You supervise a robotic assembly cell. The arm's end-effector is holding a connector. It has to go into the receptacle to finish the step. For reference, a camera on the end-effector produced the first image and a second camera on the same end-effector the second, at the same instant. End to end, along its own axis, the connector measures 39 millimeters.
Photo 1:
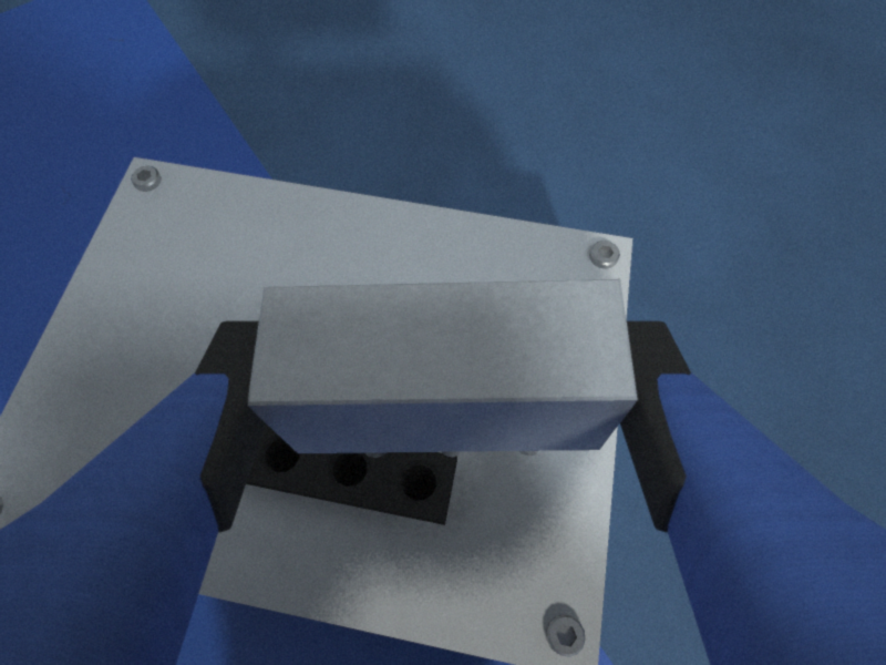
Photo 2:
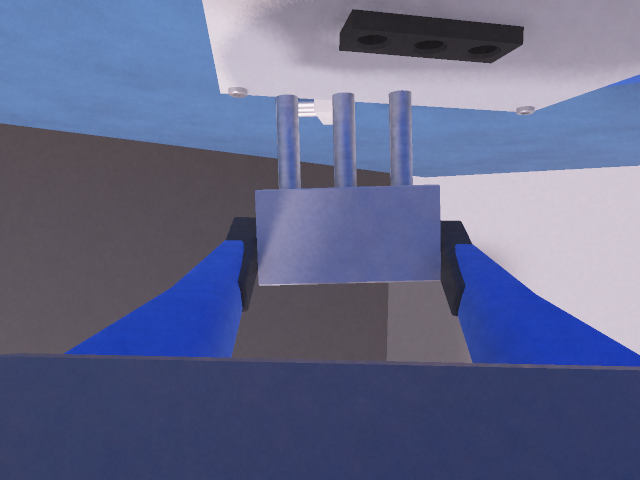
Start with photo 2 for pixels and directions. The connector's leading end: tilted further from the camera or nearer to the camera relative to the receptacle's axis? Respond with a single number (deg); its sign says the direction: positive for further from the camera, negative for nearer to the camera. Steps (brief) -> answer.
If it were straight, the connector would be seen about 75° from end-on
It's seen about 75° from end-on
Its tail end leans 75 - 75 = 0°
Final answer: 0
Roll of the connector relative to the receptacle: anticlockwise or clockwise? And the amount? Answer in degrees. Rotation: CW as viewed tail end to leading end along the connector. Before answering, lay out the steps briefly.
Across its leading end, its midline runs from (276, 97) to (410, 93)
Matched to the receptacle, that would run from (276, 94) to (406, 96)
So it's rolled about 11° anticlockwise
Final answer: Anticlockwise, 11°
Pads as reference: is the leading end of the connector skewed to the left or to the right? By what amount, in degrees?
Left, 3°
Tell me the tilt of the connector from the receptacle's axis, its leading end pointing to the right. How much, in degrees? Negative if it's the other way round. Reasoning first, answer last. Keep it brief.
Leading end at (343, 95)
30 mm back along its center line: (346, 236)
If it were straight, that would be at (340, 236)
The difference has a component of 6.1 px to the right
At about 4.61 px/mm, that's 6.1 / 4.61 = 1.3 mm
Its tail end leans asin(1.3 / 30) = 2° that way, so its leading end points to the left
Final answer: -2
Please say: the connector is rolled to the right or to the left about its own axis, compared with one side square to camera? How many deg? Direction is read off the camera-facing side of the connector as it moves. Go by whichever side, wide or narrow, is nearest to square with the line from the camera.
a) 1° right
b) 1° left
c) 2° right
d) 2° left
c
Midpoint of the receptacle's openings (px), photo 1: (349, 467)
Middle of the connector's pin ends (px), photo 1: (452, 441)
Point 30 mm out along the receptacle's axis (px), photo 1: (315, 415)
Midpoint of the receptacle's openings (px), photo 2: (428, 47)
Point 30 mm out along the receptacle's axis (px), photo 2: (424, 194)
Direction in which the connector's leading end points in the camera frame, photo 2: [-0.03, -1.00, -0.07]
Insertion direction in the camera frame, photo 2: [0.02, -1.00, -0.06]
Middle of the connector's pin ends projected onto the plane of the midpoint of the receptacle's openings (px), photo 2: (344, 50)
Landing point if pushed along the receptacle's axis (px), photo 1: (451, 455)
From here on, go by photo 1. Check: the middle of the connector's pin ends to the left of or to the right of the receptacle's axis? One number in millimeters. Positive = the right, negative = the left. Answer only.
17.2
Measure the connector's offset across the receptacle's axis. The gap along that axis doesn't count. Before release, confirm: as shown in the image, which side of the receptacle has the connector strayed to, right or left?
Right
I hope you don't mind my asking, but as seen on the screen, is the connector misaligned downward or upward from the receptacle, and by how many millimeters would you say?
Upward, 2.1 mm
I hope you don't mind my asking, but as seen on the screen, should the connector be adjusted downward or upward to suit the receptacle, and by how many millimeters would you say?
Downward, 2.1 mm
